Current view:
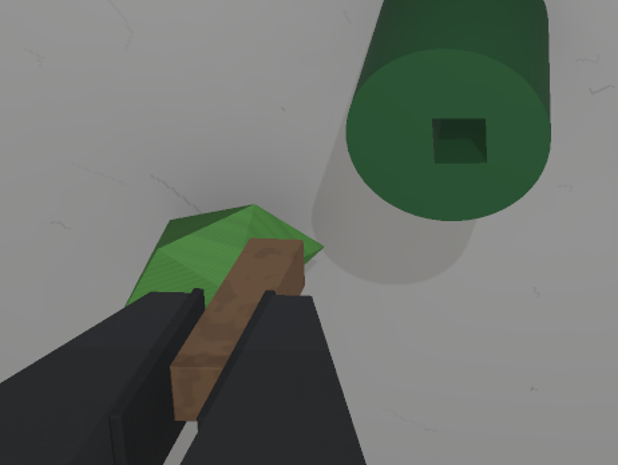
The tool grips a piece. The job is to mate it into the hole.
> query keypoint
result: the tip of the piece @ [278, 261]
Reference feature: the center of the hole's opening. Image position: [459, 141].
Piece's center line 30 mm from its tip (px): [207, 391]
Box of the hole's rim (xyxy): [431, 118, 487, 163]
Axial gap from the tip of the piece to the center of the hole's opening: 19.3 mm
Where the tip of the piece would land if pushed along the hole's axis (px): [305, 182]

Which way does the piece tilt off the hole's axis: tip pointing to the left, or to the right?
Right

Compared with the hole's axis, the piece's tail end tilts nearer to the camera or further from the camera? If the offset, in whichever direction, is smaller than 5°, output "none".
Nearer

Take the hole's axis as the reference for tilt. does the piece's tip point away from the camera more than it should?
yes

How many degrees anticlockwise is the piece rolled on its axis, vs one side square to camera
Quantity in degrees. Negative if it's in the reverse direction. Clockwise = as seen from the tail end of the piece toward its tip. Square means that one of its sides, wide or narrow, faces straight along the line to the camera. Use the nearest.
27

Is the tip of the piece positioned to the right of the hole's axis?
No

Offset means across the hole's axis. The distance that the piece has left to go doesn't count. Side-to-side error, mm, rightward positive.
-21.2 mm

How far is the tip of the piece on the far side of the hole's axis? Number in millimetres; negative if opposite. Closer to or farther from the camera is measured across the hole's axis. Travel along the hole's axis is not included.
13.4

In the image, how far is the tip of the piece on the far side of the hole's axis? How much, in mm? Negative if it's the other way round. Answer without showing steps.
13.4
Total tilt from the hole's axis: 10°
